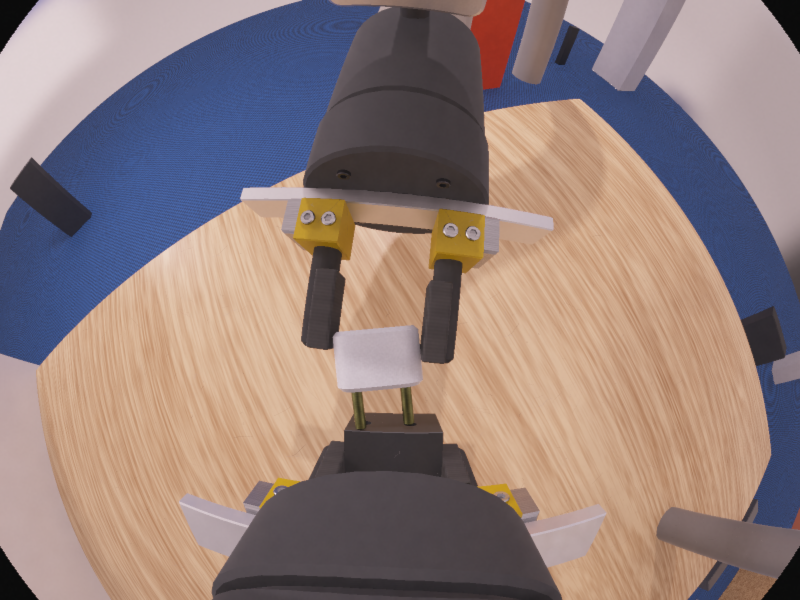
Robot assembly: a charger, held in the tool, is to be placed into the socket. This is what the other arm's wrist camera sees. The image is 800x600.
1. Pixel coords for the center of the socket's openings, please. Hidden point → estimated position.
[387, 423]

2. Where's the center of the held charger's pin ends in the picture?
[385, 426]

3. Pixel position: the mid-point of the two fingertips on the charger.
[375, 354]

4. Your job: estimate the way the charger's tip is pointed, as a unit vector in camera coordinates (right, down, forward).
[0.10, 0.99, -0.10]

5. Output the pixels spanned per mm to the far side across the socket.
0.7

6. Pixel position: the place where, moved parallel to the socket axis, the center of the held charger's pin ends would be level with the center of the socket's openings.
[385, 429]

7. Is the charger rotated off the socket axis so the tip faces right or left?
Right

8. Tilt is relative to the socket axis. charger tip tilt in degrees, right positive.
6.5

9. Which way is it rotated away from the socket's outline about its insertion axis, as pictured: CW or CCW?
CCW

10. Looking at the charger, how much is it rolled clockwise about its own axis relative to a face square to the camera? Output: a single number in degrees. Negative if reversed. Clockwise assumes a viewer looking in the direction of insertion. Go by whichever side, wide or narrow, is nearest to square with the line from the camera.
-0.3

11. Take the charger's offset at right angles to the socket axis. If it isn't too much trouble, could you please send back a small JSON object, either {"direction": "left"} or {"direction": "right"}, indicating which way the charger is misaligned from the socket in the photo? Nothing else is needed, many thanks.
{"direction": "left"}

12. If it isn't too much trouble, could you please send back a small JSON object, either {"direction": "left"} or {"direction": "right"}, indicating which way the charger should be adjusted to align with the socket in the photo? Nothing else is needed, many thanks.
{"direction": "right"}

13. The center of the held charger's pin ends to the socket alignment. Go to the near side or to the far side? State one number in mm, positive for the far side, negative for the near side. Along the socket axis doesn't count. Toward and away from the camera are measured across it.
7.6

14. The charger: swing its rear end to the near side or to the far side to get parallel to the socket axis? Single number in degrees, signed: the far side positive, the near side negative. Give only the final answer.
0.0

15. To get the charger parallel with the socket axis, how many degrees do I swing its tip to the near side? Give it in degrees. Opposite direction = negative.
0.0
